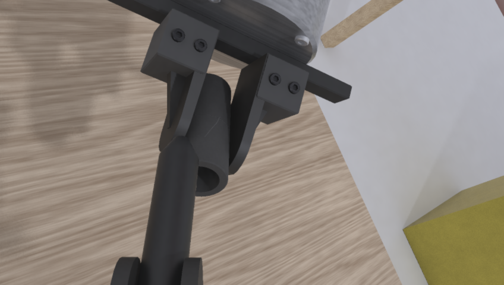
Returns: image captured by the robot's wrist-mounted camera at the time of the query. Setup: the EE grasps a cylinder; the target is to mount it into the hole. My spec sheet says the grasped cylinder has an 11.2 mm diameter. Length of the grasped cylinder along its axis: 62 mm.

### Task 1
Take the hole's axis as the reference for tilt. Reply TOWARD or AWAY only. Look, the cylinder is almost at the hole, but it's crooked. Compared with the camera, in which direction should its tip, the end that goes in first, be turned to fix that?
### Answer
AWAY
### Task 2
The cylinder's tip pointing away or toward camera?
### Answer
toward
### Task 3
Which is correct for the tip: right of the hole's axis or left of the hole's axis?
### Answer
left
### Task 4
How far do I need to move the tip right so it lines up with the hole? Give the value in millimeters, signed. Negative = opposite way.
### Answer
6.6
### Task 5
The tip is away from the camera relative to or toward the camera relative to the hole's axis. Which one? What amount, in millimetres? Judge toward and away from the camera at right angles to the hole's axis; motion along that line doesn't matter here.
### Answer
23.2 mm toward
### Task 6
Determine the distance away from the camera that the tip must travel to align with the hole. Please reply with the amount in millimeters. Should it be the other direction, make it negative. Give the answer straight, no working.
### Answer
23.2
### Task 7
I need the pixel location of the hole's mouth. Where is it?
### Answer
[199, 179]
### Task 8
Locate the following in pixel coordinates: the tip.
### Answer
[181, 140]
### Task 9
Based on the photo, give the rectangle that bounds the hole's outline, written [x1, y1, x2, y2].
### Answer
[179, 166, 219, 192]
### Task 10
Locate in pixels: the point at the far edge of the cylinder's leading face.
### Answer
[181, 145]
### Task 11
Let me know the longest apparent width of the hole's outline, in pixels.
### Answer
41
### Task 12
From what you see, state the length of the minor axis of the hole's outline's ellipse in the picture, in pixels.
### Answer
26
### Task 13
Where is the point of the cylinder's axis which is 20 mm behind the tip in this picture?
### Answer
[173, 199]
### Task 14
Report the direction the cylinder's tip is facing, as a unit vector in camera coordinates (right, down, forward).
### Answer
[0.02, -0.77, 0.64]
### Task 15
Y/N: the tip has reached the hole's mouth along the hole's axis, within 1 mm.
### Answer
no
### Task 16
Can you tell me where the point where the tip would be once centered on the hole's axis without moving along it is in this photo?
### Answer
[198, 192]
